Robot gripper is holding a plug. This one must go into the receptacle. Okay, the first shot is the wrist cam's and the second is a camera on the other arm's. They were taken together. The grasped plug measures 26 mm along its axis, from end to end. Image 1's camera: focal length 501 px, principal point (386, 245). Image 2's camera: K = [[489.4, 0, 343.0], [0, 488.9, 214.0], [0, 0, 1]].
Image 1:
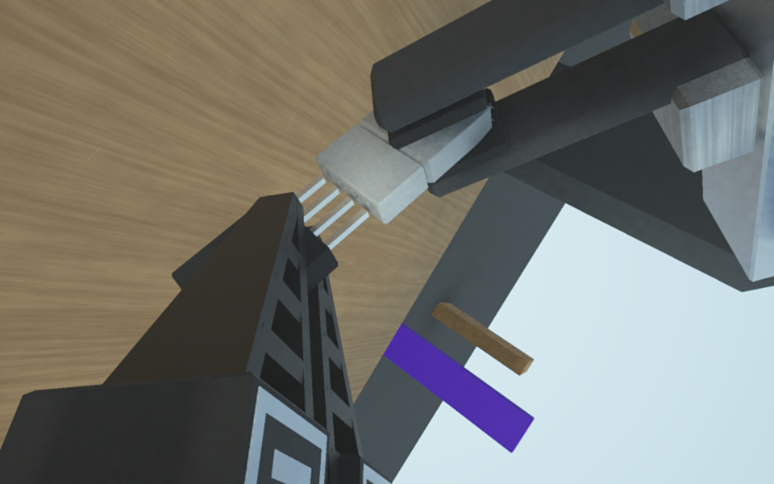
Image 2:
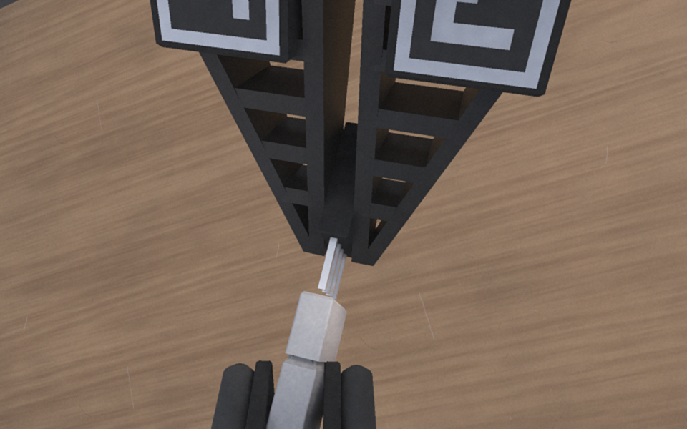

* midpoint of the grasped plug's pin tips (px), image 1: (343, 194)
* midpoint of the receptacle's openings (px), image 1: (348, 190)
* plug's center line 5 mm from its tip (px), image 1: (318, 216)
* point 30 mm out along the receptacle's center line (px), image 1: (183, 329)
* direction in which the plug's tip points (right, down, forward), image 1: [0.72, -0.65, 0.24]
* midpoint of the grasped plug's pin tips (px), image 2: (327, 294)
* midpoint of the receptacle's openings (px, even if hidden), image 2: (326, 300)
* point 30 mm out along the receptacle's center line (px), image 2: (368, 127)
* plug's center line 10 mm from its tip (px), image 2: (342, 233)
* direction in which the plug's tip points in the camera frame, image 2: [-0.23, 0.94, -0.26]
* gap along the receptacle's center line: 1.0 mm
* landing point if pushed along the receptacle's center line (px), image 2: (326, 300)
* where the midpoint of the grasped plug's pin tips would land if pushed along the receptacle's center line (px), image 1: (348, 190)
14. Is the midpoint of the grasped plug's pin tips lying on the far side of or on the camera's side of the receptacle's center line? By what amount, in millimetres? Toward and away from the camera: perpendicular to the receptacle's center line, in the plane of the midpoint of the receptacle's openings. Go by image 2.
0.0 mm
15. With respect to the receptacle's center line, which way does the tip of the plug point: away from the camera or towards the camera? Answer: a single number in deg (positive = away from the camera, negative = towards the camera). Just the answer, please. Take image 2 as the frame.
0
